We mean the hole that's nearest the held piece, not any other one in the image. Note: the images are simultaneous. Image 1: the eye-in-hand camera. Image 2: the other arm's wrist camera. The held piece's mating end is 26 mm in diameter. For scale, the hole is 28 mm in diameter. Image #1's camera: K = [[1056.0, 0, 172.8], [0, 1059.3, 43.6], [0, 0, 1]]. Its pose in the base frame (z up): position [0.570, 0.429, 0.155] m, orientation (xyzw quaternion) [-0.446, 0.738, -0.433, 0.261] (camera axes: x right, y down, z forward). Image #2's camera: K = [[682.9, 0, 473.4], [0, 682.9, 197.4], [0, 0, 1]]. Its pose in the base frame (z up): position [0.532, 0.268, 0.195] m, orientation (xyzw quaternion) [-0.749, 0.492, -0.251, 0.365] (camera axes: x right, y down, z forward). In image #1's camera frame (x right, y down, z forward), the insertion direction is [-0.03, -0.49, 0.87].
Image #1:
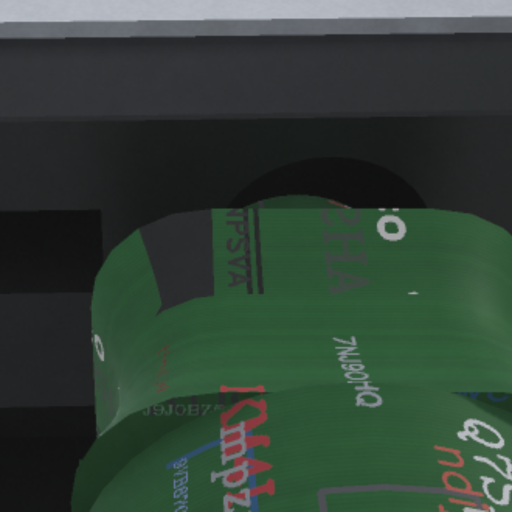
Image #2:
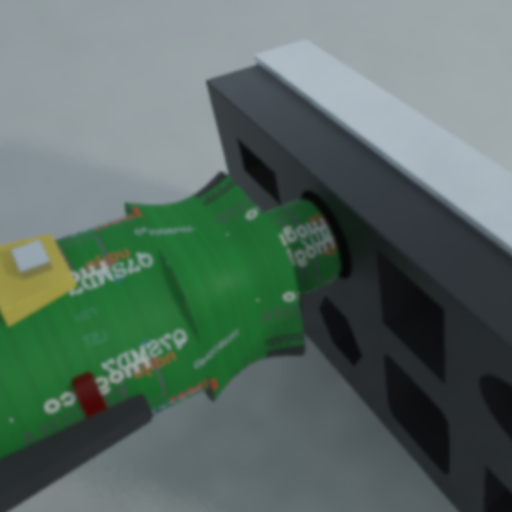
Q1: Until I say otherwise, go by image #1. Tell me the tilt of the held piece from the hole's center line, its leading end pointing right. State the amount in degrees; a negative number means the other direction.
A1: 1
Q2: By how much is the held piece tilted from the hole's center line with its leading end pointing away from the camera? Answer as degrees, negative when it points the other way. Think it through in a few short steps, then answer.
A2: If it were straight, the held piece would be seen about 42° from end-on
It's seen about 40° from end-on
Its rear end leans 42 - 40 = 2° towards the camera, so its leading end points away from the camera
Answer: 2
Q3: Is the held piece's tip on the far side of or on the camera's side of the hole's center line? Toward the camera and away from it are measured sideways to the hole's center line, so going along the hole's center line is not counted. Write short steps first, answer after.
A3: Image #1: leading end at [292, 275], hole at [322, 248]
Image #2: leading end at [318, 239], hole at [325, 235]
Let g be the gap along the axis, d the offset away from image #1's camera, and s the offset to the right in image #1
s ≈ -4.4 mm
In image #1 it looks 2.6 mm out along the axis: 0.66 g + 0.75 d + 0.02 s = 2.6
In image #2 it looks 2.4 mm out along the axis: 0.94 g + 0.17 d - 0.29 s = 2.4
Solving: g = 0.7 mm, d = 3.0 mm
Answer: Far side
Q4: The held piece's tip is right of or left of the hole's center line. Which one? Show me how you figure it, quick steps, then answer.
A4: Leading end at [292, 275], hole at [322, 248]
Gap along the axis ≈ 0.7 mm
Pushed straight in, it lands at [292, 271]
Its miss has a component of 34.4 px left
Scale that way ≈ 7.9 px/mm
Offset = 34.4 / 7.9 = 4.4 mm
Answer: Left
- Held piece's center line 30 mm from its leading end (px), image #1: [322, 466]
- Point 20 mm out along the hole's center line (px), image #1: [349, 368]
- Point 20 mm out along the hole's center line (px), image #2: [261, 265]
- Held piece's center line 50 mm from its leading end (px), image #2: [141, 313]
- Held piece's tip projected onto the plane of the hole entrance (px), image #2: [320, 238]
